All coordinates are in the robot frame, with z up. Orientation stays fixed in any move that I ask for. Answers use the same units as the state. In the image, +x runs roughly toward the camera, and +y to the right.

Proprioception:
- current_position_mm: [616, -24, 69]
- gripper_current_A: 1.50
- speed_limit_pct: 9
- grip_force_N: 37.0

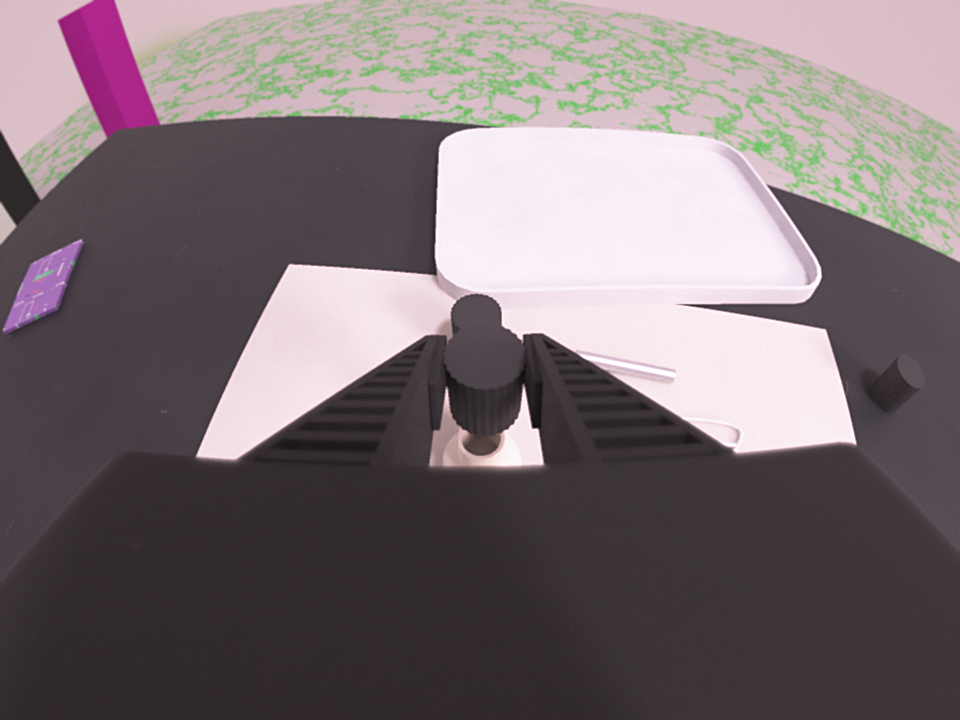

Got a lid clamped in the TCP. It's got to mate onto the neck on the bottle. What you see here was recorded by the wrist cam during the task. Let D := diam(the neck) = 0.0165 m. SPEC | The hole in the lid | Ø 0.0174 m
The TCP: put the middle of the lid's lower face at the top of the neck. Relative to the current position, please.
[4, -2, -16]
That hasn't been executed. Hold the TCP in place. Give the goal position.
[616, -24, 69]
